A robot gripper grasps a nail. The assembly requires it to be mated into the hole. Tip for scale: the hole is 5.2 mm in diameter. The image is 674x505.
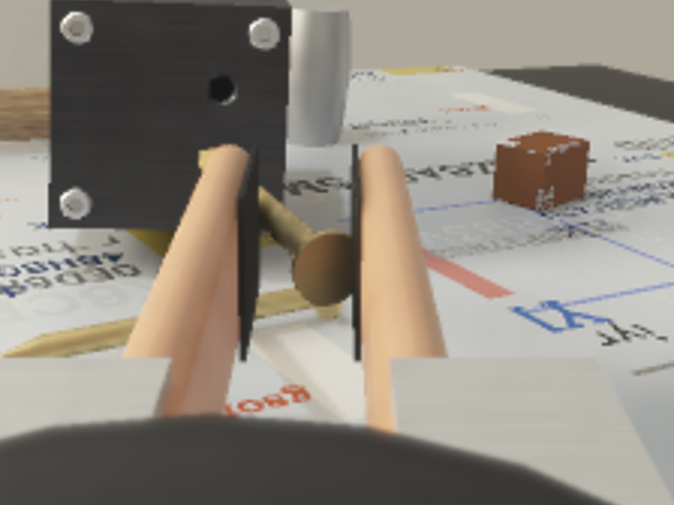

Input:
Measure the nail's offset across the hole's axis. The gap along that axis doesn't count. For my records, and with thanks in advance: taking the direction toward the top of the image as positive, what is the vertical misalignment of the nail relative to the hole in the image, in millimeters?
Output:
-6.2 mm
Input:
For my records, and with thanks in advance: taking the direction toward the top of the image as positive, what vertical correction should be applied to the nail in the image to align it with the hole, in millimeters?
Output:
+6.2 mm
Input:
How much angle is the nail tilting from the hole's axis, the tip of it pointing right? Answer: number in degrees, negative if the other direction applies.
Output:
-14
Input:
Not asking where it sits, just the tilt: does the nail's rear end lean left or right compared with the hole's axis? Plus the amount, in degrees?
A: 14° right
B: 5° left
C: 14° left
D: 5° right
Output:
A
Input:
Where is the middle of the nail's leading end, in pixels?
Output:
(201, 152)
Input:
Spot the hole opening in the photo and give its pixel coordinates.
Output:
(221, 89)
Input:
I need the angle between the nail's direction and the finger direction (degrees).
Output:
21
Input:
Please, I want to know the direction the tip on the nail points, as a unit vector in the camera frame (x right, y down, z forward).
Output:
[-0.36, -0.20, 0.91]
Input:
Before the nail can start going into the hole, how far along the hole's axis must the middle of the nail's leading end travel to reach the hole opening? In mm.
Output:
Hard to tell when looking along the axis: about 18 to 43 mm. A look from the side would settle it.
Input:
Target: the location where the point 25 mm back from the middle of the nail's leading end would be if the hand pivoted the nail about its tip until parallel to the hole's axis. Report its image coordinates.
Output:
(203, 189)
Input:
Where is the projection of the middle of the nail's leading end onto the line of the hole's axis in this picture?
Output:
(225, 118)
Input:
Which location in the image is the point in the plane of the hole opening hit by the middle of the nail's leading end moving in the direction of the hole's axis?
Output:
(200, 120)
